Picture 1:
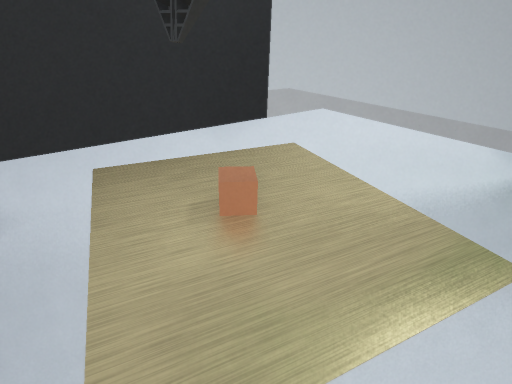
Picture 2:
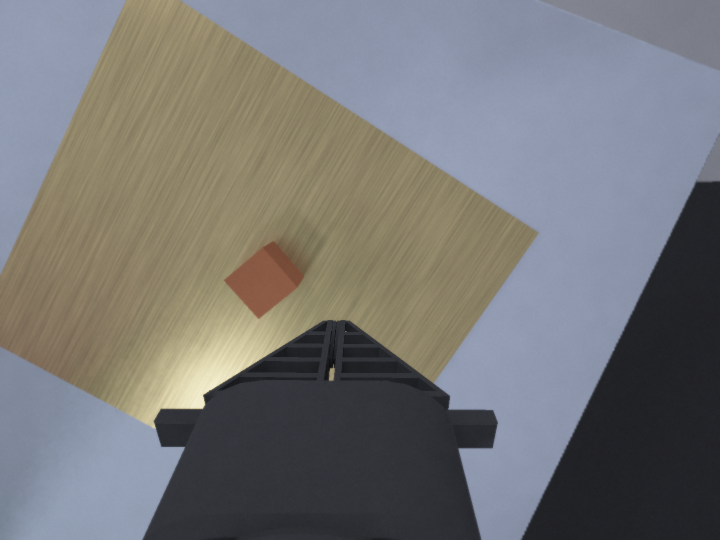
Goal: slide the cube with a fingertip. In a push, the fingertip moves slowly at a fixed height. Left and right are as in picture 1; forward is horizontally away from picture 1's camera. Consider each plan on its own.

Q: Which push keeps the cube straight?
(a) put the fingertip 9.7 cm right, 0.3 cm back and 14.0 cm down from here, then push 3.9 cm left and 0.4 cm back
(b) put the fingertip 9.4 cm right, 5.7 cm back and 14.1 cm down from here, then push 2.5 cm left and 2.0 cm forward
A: (b)
